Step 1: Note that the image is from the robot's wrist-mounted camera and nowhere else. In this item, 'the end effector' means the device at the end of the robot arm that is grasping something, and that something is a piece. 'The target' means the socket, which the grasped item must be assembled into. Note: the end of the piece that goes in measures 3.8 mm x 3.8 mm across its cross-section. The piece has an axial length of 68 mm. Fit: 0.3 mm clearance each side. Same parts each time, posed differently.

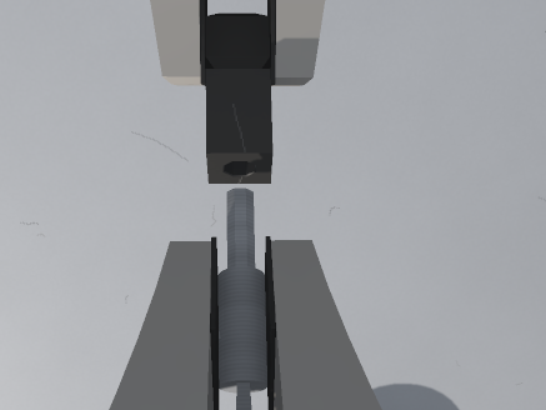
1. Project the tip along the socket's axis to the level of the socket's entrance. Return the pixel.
(239, 169)
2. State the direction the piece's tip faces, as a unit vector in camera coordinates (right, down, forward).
[-0.03, -0.96, 0.29]

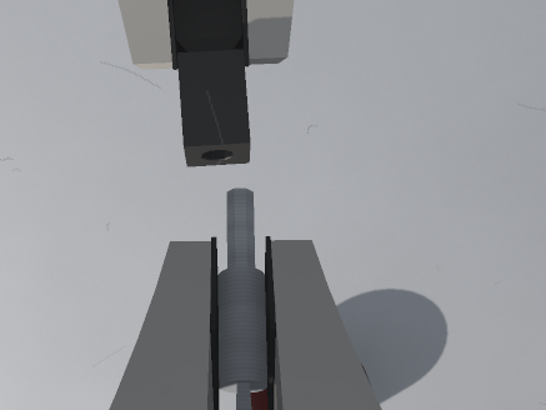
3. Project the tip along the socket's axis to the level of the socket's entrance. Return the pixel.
(237, 153)
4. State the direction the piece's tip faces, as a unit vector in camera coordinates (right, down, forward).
[-0.03, -0.96, 0.29]

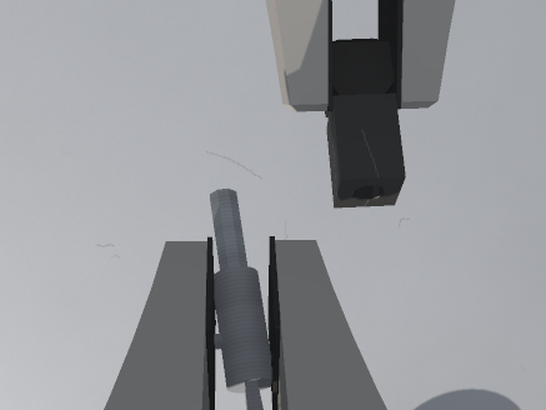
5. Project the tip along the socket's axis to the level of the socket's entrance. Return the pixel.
(222, 192)
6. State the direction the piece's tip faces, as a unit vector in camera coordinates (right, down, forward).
[-0.15, -0.94, 0.29]

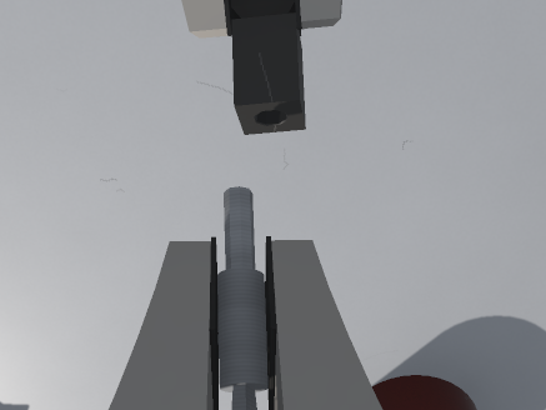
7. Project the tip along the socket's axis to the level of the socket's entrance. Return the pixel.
(236, 120)
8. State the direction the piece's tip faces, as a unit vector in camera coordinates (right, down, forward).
[-0.04, -0.97, 0.25]

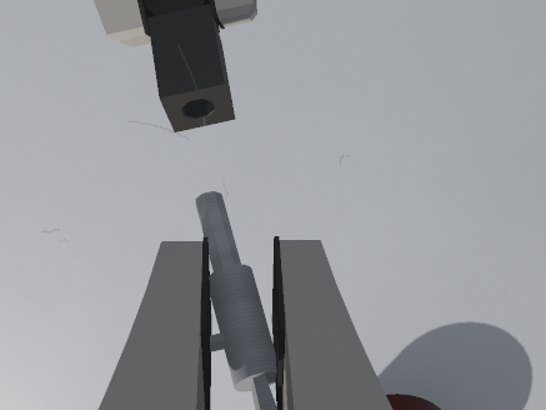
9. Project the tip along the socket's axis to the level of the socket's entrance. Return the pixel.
(196, 124)
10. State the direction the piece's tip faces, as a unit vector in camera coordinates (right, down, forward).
[-0.26, -0.91, 0.33]

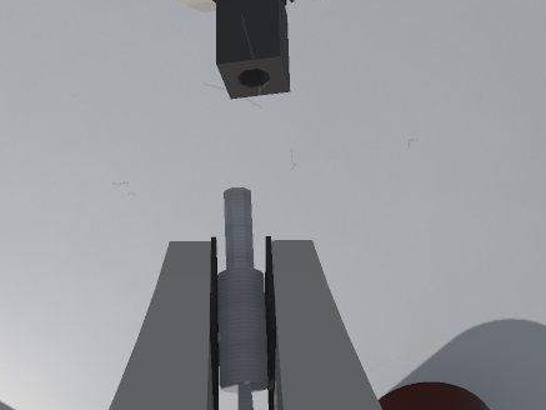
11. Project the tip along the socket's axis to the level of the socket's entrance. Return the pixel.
(235, 81)
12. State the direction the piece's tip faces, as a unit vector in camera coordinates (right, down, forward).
[-0.04, -0.96, 0.26]

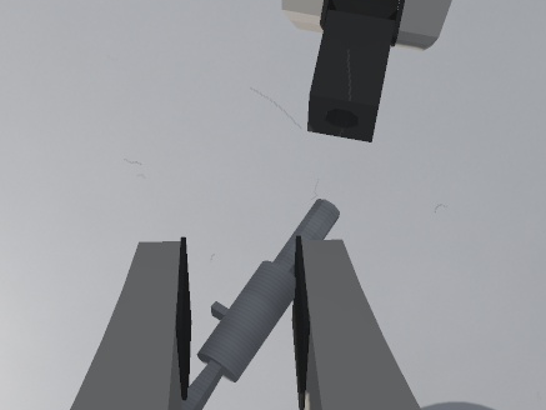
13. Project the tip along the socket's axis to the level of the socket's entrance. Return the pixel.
(340, 151)
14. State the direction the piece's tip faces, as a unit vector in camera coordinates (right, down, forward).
[0.55, -0.80, 0.26]

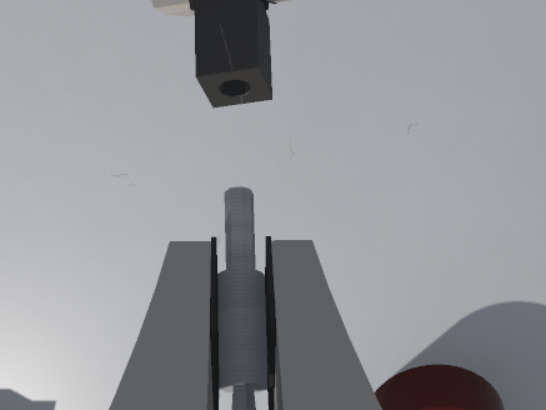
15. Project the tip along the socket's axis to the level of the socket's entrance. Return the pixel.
(235, 88)
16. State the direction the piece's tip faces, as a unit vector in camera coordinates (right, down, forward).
[-0.03, -0.97, 0.25]
